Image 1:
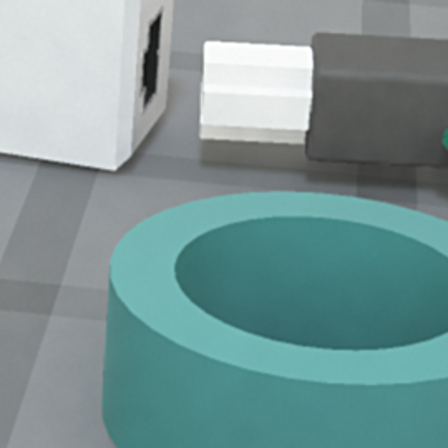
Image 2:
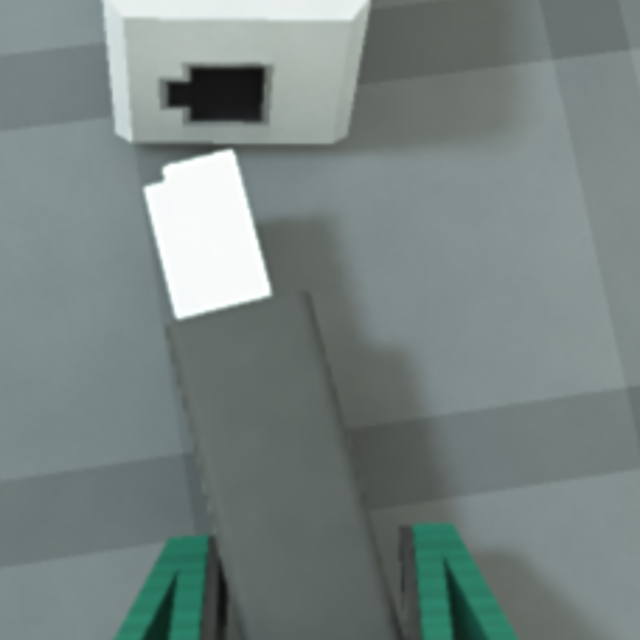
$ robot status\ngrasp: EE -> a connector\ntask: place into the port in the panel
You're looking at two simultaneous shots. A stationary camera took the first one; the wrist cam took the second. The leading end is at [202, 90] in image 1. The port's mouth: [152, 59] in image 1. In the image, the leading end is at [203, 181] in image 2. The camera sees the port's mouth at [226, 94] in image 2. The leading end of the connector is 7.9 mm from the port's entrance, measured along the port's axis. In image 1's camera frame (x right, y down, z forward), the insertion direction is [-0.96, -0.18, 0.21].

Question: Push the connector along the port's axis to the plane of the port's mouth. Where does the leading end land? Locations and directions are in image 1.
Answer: [147, 81]

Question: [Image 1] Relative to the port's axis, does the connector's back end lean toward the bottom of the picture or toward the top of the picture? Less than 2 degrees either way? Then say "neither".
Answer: up

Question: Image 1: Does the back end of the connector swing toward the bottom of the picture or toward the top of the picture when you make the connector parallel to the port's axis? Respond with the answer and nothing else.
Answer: down

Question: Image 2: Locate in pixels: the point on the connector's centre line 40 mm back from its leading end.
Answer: [307, 582]

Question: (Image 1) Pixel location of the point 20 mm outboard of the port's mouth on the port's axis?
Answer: [291, 80]

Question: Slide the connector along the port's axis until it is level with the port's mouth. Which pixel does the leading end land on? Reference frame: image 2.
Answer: [203, 105]

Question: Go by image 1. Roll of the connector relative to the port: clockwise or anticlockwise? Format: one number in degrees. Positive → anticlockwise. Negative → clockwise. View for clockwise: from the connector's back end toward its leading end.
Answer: 6

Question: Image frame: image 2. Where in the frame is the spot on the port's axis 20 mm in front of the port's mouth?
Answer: [228, 292]

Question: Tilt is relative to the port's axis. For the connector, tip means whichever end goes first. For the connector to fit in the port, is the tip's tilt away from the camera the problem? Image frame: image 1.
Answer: No

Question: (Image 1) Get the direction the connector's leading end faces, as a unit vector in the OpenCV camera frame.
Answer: [-1.00, -0.06, 0.01]

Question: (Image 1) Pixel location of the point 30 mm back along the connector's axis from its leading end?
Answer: [416, 102]

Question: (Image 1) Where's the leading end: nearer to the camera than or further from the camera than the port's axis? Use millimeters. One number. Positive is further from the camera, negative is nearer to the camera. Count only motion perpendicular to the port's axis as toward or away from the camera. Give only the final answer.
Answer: -1

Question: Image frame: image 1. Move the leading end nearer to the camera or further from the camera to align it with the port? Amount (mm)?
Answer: further, 1 mm

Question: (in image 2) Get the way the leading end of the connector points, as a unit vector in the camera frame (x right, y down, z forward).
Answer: [-0.25, -0.93, 0.27]
